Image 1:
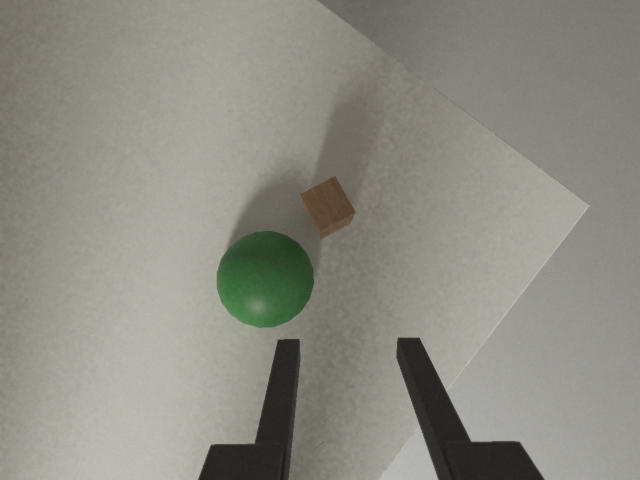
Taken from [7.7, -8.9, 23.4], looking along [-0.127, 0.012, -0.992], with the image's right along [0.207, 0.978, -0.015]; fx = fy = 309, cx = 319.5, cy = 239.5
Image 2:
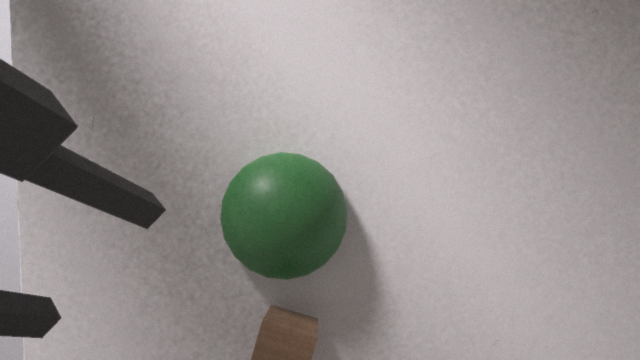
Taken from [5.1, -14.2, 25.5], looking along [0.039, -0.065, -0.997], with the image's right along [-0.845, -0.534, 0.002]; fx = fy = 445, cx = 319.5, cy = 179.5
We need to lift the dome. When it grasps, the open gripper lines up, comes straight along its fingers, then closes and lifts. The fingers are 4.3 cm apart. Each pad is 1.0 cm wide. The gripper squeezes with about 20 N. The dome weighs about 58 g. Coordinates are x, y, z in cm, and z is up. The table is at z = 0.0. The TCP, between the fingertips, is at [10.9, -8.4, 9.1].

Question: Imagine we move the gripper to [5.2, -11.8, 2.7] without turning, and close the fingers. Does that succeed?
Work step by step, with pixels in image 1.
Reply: Open fingertips: [242, 252] and [305, 251]
Their height above the table: 2.7 cm
Way in: a finger hits the dome at [239, 264].
Answer: No
